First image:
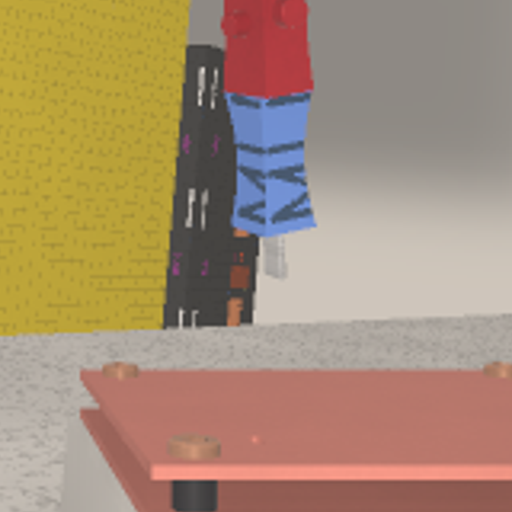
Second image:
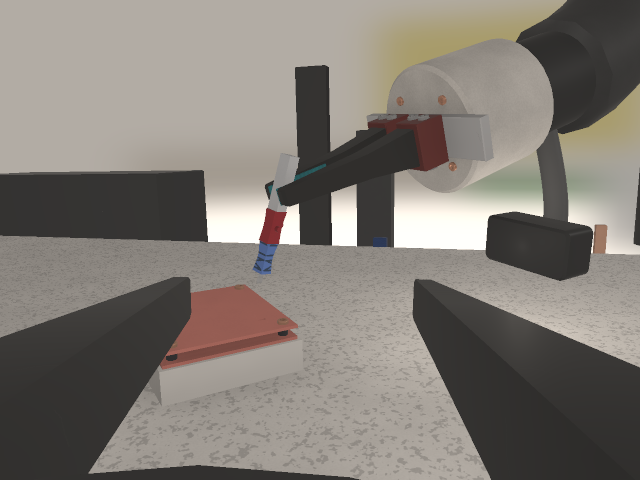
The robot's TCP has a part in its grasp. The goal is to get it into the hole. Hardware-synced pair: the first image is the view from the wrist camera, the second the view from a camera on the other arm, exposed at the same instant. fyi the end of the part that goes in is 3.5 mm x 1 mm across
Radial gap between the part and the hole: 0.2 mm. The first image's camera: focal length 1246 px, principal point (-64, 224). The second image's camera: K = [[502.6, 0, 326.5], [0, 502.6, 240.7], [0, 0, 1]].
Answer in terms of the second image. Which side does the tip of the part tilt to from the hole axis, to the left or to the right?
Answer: left

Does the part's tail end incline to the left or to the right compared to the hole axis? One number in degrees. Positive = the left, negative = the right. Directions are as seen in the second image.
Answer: -14

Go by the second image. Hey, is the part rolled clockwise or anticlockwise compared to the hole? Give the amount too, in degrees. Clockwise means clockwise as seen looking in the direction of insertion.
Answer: Can't tell exactly from this view: somewhere between 6° clockwise and 27° anticlockwise. I'd look again from closer, or from another side.

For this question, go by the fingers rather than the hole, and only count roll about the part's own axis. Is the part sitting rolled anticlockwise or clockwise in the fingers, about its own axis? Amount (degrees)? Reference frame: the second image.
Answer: Can't tell exactly from this view: probably between 6° clockwise and 28° anticlockwise. A closer look or another angle would help.

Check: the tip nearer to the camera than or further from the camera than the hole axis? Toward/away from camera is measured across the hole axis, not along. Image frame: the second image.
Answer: further

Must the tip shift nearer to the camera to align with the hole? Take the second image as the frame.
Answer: yes
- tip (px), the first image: (275, 276)
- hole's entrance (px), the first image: (257, 439)
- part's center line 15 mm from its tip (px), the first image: (270, 148)
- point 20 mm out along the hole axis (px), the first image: (258, 267)
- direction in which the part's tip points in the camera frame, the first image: [0.11, 0.96, 0.25]
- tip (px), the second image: (258, 282)
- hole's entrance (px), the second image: (261, 319)
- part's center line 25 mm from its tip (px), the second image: (270, 235)
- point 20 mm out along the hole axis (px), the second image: (261, 281)
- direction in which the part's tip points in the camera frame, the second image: [-0.26, 0.94, 0.21]
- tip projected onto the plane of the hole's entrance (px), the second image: (259, 318)
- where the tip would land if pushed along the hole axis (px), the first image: (273, 438)
